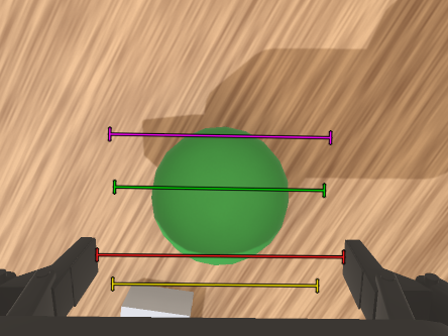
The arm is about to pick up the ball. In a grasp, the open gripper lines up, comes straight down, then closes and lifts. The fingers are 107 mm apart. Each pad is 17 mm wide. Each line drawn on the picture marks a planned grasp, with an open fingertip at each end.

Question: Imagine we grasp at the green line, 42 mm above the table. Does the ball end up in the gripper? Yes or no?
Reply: Yes
